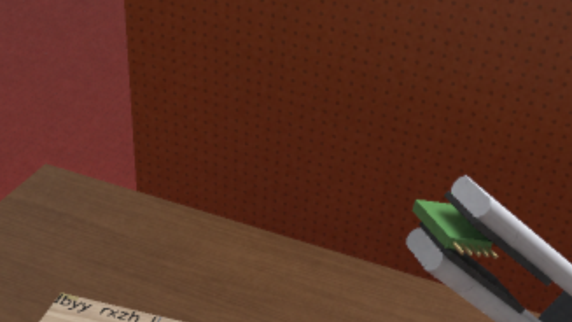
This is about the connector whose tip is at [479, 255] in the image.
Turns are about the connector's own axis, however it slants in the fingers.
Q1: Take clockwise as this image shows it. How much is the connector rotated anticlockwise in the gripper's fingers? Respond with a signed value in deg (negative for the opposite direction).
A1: 27

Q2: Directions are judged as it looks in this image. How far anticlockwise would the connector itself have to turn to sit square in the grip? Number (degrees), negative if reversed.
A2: -27

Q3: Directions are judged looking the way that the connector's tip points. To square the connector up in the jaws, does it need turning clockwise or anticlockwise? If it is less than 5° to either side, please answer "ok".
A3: Anticlockwise
